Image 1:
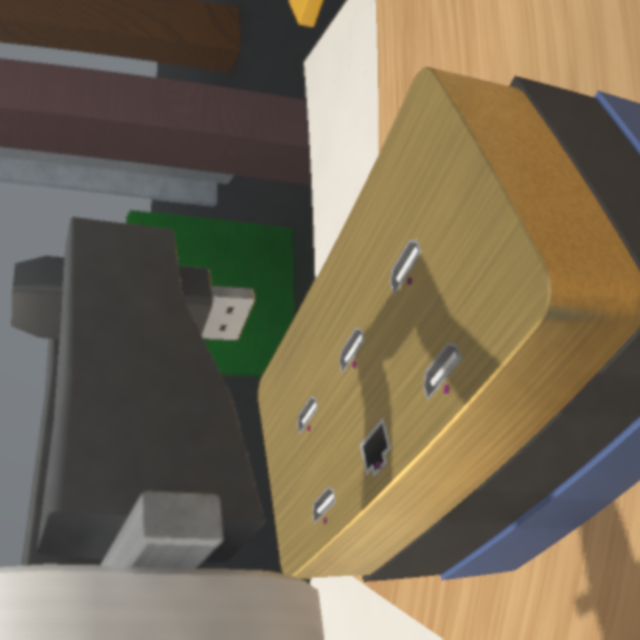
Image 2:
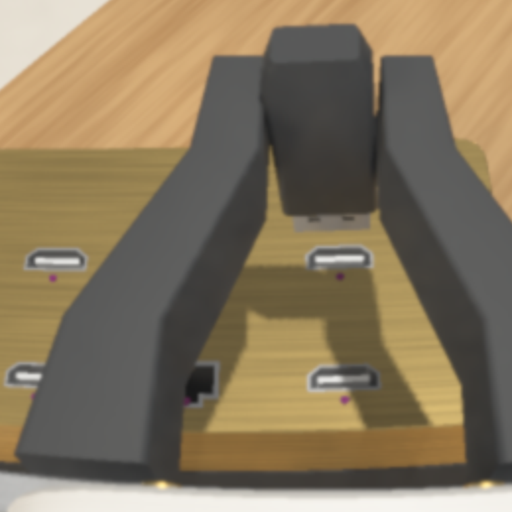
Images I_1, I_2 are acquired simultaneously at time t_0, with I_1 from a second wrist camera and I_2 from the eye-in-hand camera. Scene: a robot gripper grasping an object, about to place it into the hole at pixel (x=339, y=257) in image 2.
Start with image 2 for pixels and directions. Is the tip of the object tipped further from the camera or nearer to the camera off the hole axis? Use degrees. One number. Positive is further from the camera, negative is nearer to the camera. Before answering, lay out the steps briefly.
If it were straight, the object would be seen about 32° from end-on
It's seen about 32° from end-on
Its tail end leans 32 - 32 = 0°
So: 0
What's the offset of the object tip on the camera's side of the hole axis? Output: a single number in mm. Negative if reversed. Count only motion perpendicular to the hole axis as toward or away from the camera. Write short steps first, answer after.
Image 2: tip at [332, 221], hole at [339, 257]
Image 1: tip at [244, 311], hole at [404, 264]
Let g be the gap along the axis, d the offset away from image 2's camera, and s the offset to the right in image 2
s ≈ -1.2 mm
In image 2 it looks 6.7 mm out along the axis: 0.5 g + 0.86 d = 6.7
In image 1 it looks 32.1 mm out along the axis: 0.87 g + 0.35 d - 0.35 s = 32.1
Solving: g = 43.4 mm, d = -17.5 mm
So: 17.5
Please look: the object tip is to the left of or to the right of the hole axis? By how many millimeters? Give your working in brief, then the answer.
Tip at [332, 221], hole at [339, 257]
Gap along the axis ≈ 43.8 mm
Pushed straight in, it lands at [335, 323]
Its miss has a component of 5.3 px to the left
Scale that way ≈ 4.35 px/mm
Offset = 5.3 / 4.35 = 1.2 mm
So: left, 1.2 mm
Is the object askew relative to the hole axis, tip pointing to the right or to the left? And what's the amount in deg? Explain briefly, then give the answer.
Tip at [332, 221]
30 mm back along its center line: [322, 121]
If it were straight, that would be at [329, 121]
The difference has a component of 6.9 px to the left
At about 6.24 px/mm, that's 6.9 / 6.24 = 1.1 mm
Its tail end leans asin(1.1 / 30) = 2° that way, so its tip points to the right
So: right, 2°
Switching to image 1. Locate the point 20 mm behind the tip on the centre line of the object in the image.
[151, 305]
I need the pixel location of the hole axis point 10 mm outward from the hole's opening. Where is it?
[368, 260]
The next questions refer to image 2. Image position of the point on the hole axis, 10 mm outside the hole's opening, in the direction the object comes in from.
[338, 235]
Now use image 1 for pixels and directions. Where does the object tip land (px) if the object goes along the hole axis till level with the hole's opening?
[421, 324]
